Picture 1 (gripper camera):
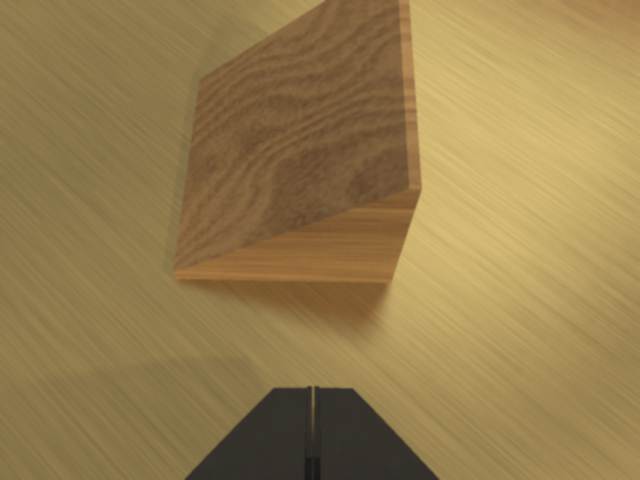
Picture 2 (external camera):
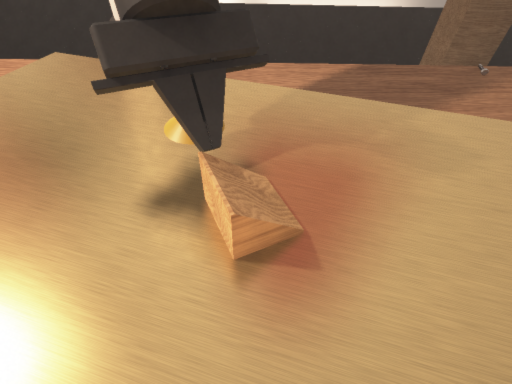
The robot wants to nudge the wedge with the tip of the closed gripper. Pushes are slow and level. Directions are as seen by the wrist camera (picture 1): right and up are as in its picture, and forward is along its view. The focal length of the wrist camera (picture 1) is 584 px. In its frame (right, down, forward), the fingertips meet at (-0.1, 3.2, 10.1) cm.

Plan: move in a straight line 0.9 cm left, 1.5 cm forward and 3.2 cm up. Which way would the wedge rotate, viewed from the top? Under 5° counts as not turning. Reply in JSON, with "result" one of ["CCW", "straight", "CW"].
{"result": "CW"}

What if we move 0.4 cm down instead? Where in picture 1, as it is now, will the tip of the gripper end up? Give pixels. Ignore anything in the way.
(313, 445)

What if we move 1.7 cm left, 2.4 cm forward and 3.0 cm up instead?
(236, 246)

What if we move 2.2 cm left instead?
(183, 423)
